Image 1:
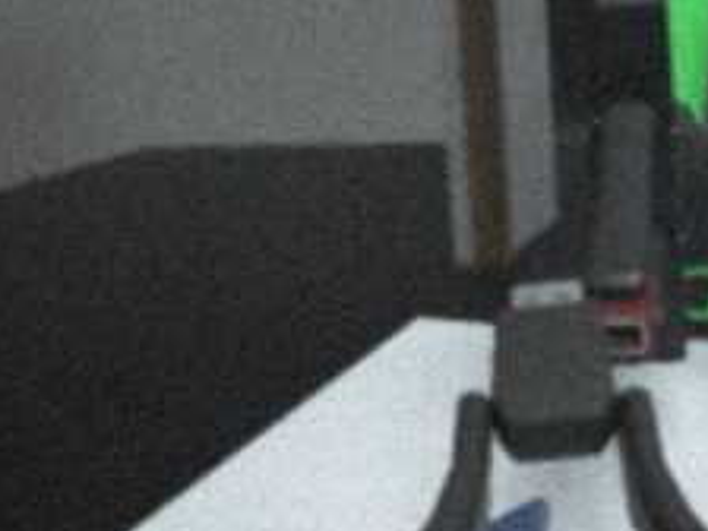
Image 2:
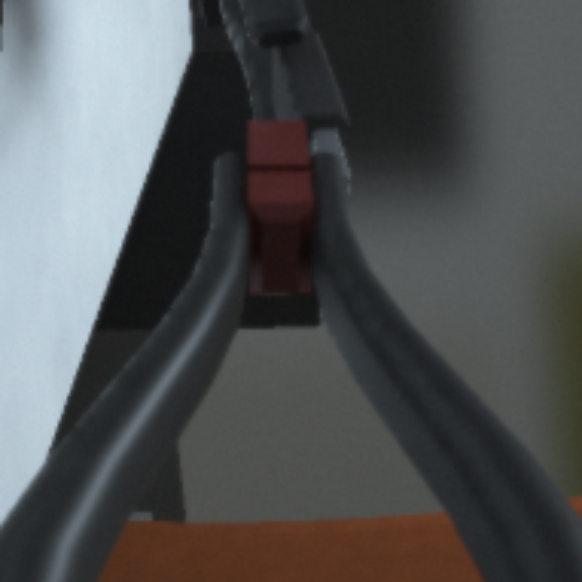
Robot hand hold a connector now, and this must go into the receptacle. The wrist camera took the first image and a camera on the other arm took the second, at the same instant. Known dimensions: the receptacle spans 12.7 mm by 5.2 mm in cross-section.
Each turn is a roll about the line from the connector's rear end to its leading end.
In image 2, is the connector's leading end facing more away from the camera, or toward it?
toward
